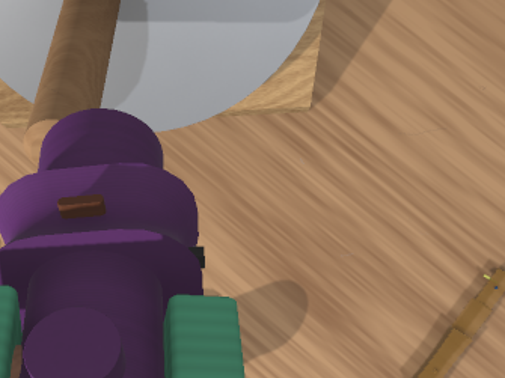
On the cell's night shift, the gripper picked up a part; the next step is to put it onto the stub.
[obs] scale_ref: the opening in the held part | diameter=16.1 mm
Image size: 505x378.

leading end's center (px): (101, 159)
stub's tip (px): (55, 154)
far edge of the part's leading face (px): (90, 202)
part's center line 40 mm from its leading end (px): (93, 340)
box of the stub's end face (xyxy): [30, 133, 81, 173]
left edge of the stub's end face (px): (30, 148)
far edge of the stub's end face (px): (52, 173)
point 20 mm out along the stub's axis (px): (39, 221)
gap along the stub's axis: 14.7 mm
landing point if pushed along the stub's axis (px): (110, 109)
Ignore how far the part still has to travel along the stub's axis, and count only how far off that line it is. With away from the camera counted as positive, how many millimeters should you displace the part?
14.6 mm
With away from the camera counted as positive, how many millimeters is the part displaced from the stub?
-14.6 mm
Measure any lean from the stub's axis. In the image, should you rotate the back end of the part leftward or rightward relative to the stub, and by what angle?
Leftward, 4.9°
